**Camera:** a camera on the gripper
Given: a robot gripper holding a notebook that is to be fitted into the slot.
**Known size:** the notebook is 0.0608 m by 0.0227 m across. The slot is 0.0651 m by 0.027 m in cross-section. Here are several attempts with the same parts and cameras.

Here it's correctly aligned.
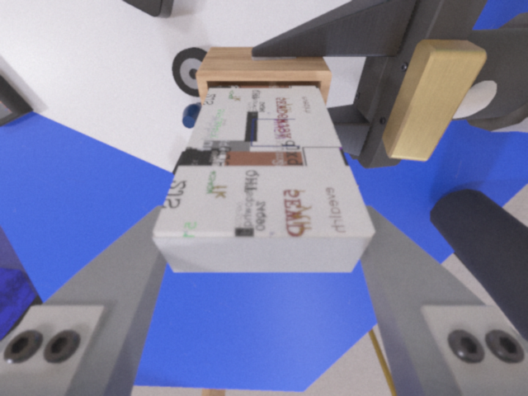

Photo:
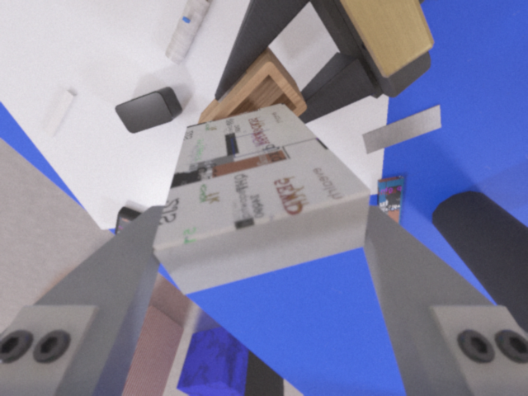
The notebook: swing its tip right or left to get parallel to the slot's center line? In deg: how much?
right, 6.6 deg
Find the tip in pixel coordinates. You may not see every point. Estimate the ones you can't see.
(239, 131)
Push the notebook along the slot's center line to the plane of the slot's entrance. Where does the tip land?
(240, 126)

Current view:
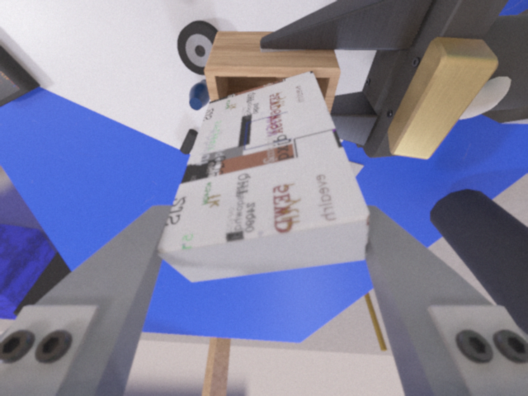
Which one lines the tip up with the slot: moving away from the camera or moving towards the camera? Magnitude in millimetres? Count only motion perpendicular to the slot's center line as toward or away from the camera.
towards, 1 mm
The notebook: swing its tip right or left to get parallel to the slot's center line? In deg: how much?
right, 1.6 deg
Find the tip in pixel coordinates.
(264, 104)
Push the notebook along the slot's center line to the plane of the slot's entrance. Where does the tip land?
(264, 100)

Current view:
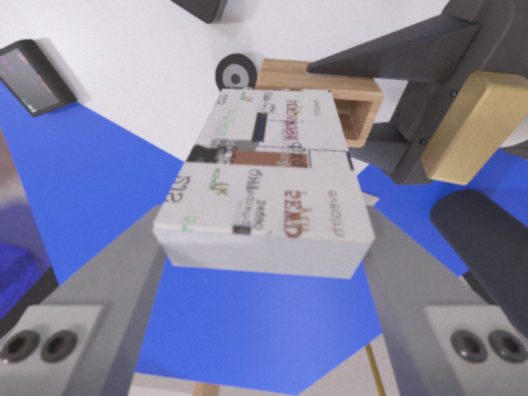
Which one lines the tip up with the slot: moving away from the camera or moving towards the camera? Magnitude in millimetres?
away, 11 mm
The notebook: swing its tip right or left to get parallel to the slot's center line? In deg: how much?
0.0 deg
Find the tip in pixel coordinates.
(275, 106)
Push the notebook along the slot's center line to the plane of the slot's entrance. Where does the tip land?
(275, 104)

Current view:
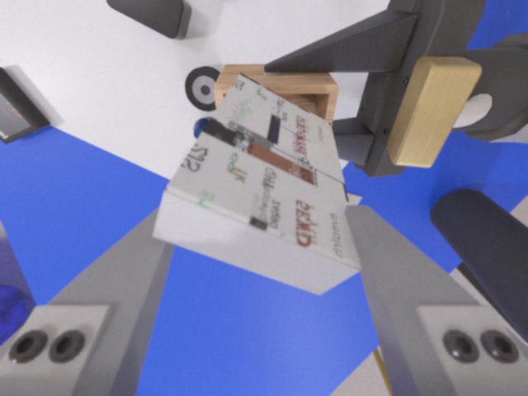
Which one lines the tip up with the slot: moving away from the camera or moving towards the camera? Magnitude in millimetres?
away, 2 mm
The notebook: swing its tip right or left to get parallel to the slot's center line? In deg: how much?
left, 6.0 deg
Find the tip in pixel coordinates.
(278, 114)
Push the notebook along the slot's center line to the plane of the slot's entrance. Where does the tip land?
(278, 111)

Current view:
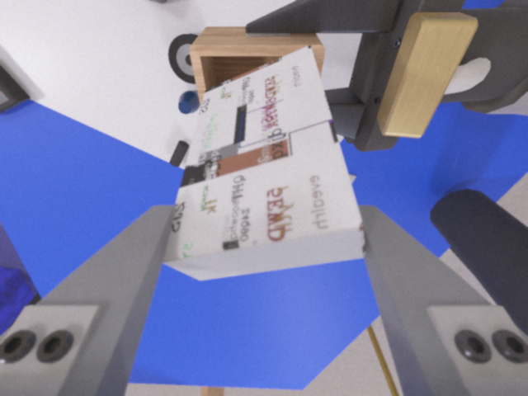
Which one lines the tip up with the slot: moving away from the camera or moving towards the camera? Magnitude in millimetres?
away, 1 mm
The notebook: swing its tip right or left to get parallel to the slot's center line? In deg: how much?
right, 0.7 deg
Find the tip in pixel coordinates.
(262, 87)
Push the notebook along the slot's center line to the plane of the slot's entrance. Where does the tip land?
(262, 79)

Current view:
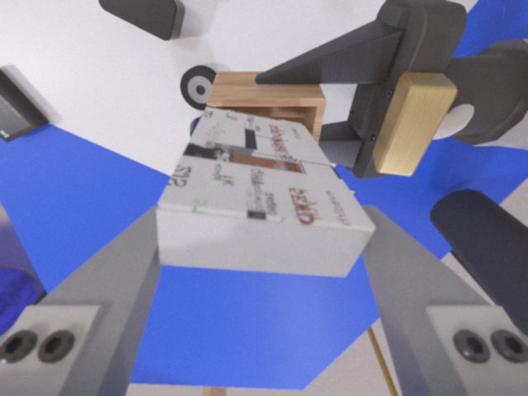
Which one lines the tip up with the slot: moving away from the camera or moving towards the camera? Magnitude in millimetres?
0 mm
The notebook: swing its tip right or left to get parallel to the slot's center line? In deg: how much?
right, 4.1 deg
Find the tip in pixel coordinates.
(253, 131)
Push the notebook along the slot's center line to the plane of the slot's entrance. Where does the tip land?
(253, 125)

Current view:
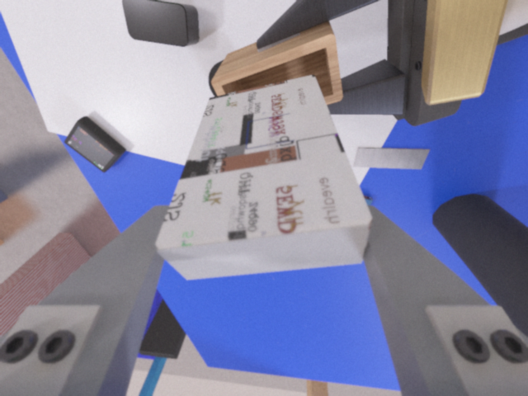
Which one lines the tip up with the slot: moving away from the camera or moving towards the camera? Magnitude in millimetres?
towards, 5 mm
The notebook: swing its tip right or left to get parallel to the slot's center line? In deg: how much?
right, 5.1 deg
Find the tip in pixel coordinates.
(264, 104)
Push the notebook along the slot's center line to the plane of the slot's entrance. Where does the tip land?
(265, 95)
